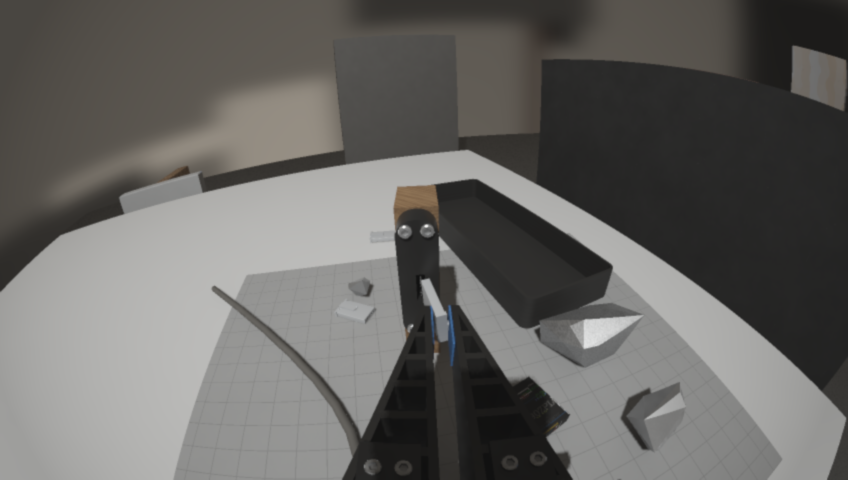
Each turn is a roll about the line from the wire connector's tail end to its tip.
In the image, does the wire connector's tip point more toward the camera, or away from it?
Away
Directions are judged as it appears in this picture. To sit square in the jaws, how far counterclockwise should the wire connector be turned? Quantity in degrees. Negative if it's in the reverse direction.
-6
